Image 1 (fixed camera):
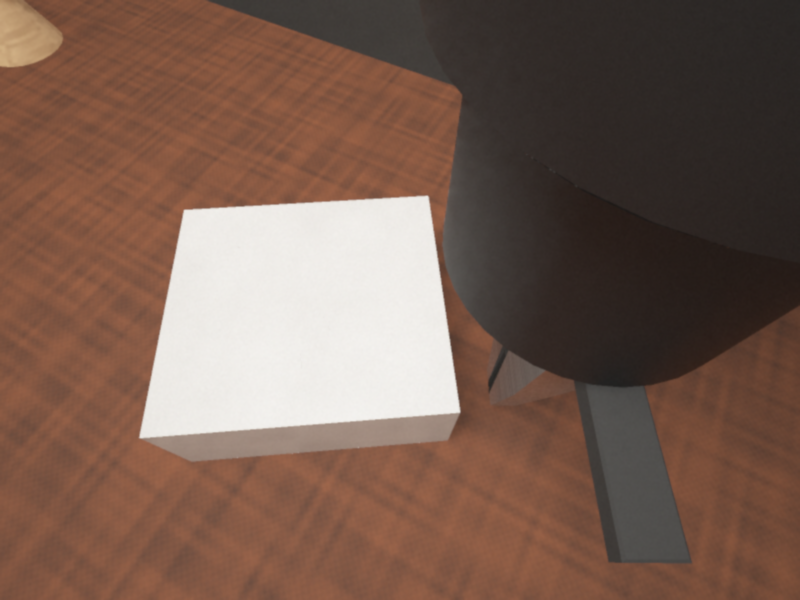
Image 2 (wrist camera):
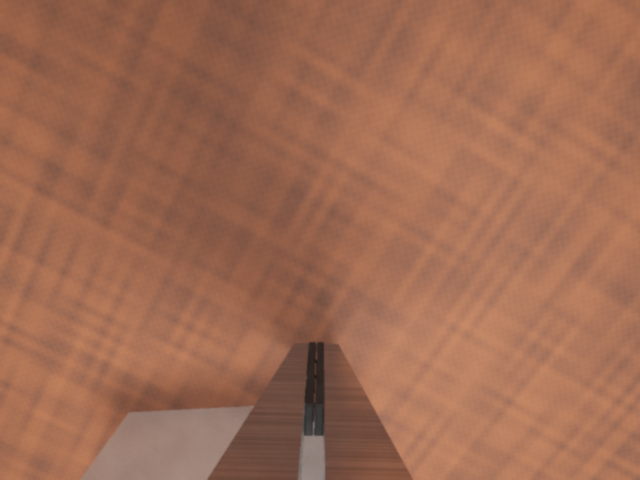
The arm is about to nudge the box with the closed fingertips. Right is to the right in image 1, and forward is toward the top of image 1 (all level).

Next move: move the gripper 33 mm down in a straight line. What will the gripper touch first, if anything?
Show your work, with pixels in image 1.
Path of the gripper's tip: [500, 388] to [485, 411]
Height above the table: 5 mm to -28 mm
After 6 mm, a finger hits the table at [508, 397].
Answer: The table
